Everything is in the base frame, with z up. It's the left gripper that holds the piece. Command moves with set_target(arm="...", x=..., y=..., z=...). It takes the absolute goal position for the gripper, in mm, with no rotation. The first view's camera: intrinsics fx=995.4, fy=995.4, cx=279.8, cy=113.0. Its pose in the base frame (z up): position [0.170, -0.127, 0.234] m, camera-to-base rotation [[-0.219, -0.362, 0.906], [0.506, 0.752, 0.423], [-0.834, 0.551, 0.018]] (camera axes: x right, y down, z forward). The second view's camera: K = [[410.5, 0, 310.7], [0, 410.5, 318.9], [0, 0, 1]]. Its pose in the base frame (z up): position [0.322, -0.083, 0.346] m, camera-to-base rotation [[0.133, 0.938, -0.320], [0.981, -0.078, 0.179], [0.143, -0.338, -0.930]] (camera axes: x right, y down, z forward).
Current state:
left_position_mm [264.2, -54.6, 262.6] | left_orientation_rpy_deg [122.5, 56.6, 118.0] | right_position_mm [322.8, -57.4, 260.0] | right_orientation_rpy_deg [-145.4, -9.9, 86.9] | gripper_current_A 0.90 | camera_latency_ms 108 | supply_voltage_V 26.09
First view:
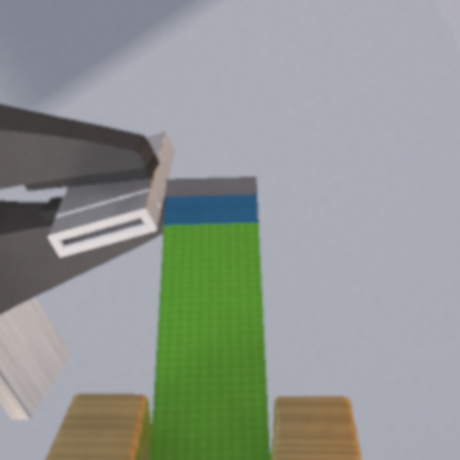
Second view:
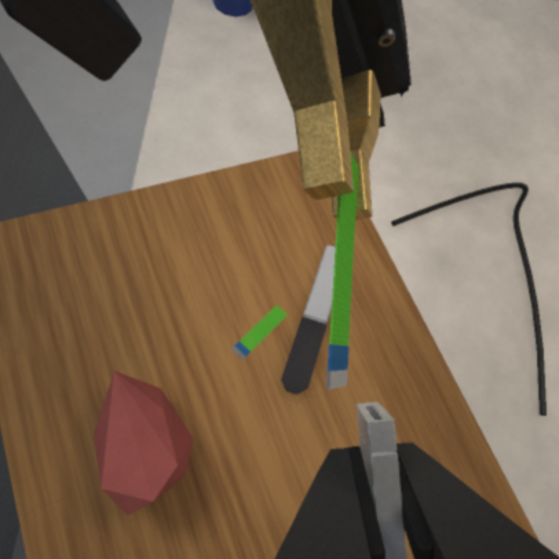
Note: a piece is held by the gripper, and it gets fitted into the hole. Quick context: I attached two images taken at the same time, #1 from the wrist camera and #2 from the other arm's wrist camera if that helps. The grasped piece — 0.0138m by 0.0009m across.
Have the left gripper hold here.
set_target(arm="left", x=264.2, y=-54.6, z=262.6)
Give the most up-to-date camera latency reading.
108 ms
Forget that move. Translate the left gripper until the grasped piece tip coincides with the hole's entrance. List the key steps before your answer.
Now at [264.2, -54.6, 262.6]
Move by [8.4, 1.3, 20.5]
x: 264.2 + 8.4 = 272.6
y: -54.6 + 1.3 = -53.3
z: 262.6 + 20.5 = 283.1
Answer: set_target(arm="left", x=272.6, y=-53.3, z=283.1)
